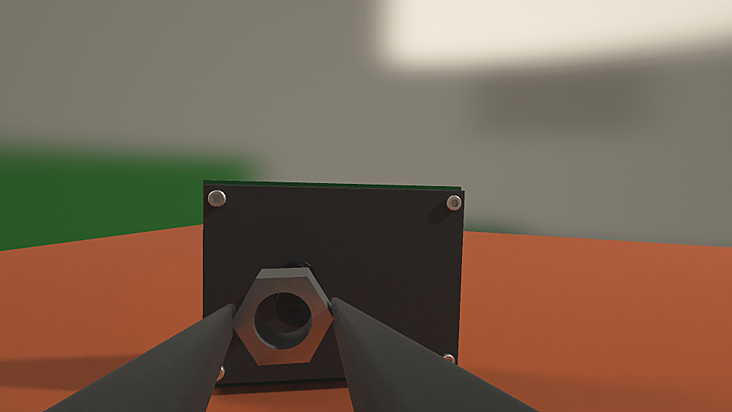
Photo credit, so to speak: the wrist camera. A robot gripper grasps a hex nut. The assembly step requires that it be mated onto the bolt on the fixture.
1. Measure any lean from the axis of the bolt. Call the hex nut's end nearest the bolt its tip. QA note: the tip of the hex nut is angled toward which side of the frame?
Right
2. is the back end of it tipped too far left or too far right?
left
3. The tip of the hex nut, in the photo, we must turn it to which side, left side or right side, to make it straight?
left
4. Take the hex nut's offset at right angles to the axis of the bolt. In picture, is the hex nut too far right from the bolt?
No
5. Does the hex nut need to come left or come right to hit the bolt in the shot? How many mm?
Right, 4 mm
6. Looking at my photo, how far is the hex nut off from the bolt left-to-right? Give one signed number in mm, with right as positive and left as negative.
-4 mm
